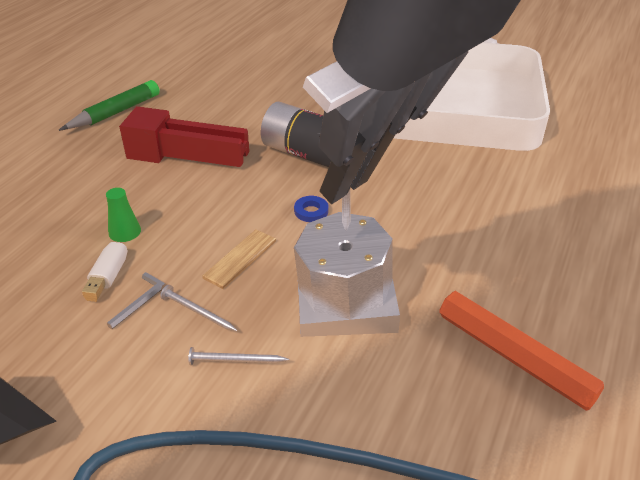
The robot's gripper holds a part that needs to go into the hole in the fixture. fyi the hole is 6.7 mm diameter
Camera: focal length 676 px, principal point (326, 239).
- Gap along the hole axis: 9.3 mm
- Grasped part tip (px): (346, 230)
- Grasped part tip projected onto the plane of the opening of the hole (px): (346, 244)
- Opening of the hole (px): (345, 245)
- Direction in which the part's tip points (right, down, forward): [0.02, 0.72, 0.70]
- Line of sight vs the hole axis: 48°
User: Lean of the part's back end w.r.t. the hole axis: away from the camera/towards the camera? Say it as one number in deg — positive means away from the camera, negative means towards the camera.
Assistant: -3
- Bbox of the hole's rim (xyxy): [339, 241, 352, 250]
